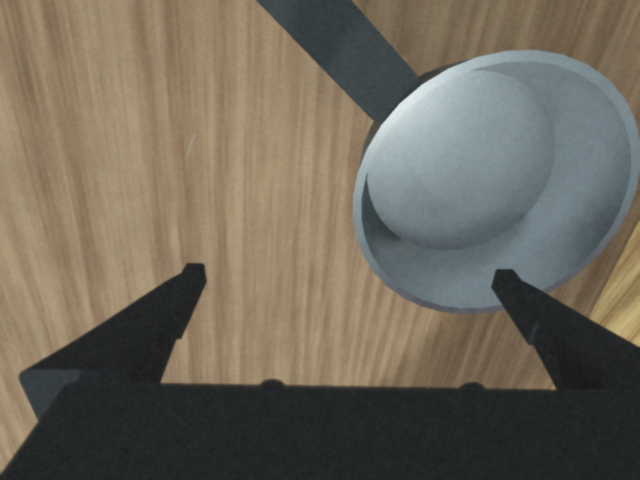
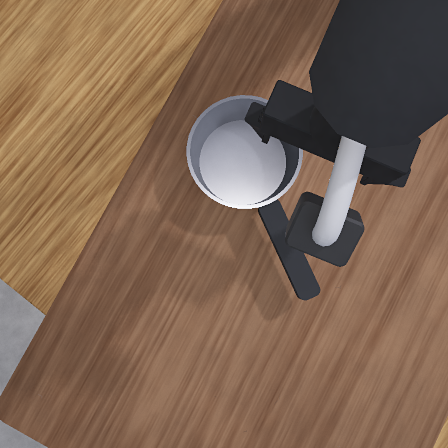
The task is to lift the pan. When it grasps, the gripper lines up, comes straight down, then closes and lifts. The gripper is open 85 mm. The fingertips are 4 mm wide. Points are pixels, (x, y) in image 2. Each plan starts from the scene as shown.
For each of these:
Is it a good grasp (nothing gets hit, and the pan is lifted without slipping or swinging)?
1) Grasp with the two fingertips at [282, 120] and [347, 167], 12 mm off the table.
No.
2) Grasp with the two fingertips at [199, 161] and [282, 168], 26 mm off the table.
No.
